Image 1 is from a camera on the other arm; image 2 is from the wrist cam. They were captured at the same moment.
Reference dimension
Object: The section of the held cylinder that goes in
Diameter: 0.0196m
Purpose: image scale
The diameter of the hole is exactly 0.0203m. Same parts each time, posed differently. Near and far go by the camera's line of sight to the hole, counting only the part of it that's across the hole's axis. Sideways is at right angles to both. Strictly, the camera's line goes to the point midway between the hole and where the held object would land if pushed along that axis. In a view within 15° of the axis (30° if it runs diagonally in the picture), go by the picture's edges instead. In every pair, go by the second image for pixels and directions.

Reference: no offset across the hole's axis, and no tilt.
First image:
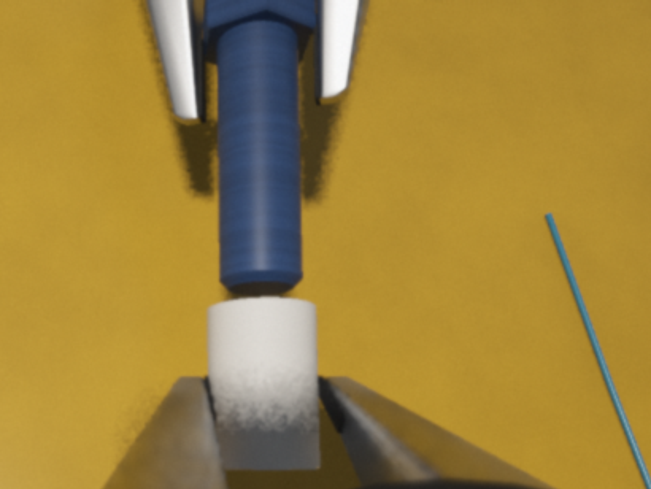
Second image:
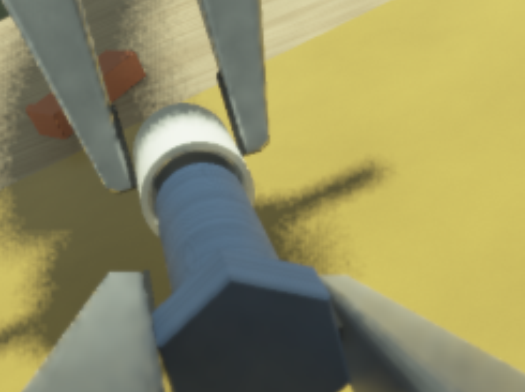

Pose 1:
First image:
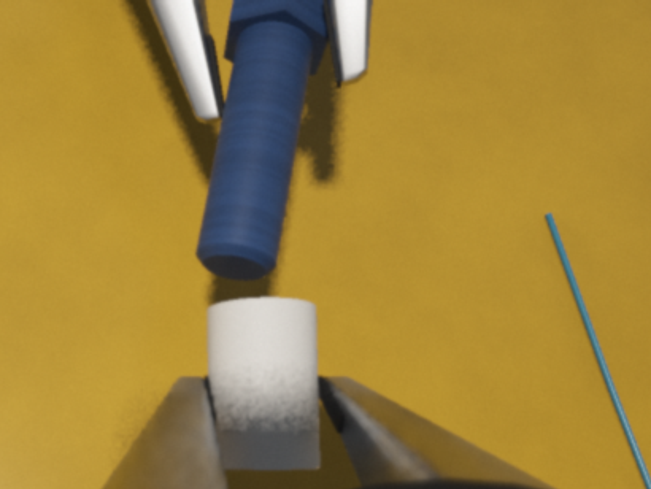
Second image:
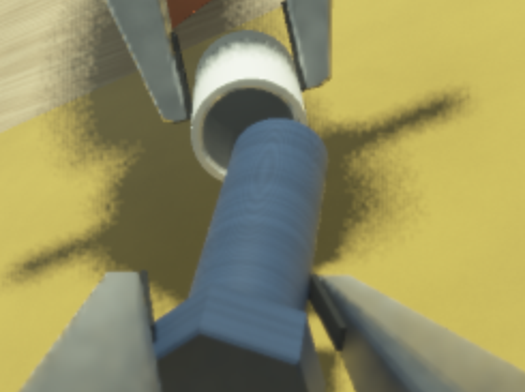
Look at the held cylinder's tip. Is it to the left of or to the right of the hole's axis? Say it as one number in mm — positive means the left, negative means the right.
-6.2
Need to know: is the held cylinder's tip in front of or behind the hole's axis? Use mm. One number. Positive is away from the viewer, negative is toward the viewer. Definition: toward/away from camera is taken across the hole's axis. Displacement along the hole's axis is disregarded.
+1.4
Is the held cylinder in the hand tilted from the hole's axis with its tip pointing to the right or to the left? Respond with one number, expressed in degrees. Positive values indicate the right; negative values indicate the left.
+10
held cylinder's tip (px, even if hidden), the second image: (280, 155)
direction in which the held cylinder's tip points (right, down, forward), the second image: [0.27, -0.61, 0.75]
